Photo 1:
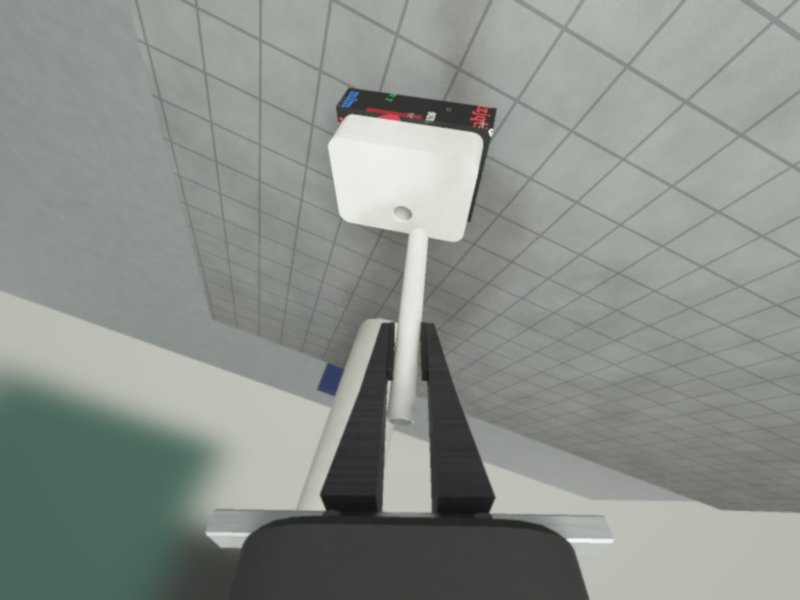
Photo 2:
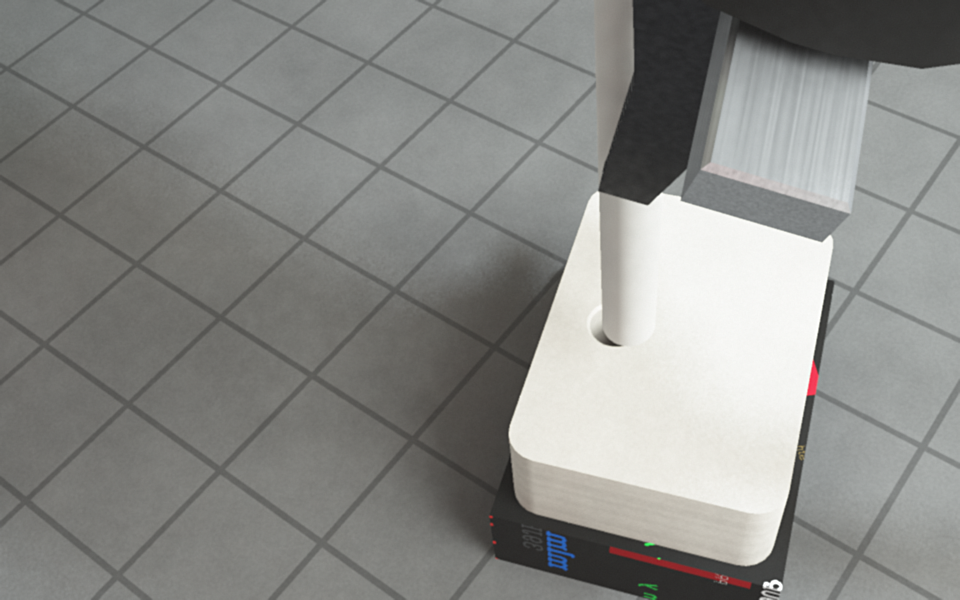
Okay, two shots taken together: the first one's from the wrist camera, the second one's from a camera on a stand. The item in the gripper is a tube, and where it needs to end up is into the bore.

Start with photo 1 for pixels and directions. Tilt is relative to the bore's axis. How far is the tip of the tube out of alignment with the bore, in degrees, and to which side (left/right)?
8 degrees, left
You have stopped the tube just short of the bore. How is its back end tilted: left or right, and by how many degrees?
Right, 8°
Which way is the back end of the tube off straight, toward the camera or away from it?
Toward the camera, by 2°.
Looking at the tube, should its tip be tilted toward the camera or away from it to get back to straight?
toward
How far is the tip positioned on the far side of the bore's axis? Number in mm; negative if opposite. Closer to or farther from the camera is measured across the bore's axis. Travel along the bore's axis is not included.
-8.1
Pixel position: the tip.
[418, 235]
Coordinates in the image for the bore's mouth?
[402, 214]
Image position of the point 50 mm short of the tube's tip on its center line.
[410, 315]
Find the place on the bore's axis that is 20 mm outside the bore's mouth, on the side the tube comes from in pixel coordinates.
[393, 238]
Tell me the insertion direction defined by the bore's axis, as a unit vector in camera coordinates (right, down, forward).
[0.24, -0.80, 0.55]
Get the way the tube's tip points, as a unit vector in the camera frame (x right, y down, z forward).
[0.10, -0.82, 0.57]
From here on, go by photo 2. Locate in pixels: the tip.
[628, 322]
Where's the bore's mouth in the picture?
[615, 324]
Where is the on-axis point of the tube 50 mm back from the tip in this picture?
[630, 167]
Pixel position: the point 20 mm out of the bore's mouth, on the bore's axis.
[616, 264]
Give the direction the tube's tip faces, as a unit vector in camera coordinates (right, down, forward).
[0.10, 0.50, 0.86]
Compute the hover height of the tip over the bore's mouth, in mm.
19.8 mm
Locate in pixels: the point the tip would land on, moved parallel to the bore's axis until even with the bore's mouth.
[625, 380]
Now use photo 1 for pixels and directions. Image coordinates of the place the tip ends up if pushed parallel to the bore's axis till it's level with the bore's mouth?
[426, 210]
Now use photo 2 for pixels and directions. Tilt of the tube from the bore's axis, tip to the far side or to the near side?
far side
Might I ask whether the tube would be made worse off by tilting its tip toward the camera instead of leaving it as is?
No
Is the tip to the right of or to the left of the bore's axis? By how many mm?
right, 2.7 mm
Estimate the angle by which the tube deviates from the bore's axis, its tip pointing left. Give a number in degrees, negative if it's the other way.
-1
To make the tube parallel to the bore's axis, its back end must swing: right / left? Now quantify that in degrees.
right, 1°
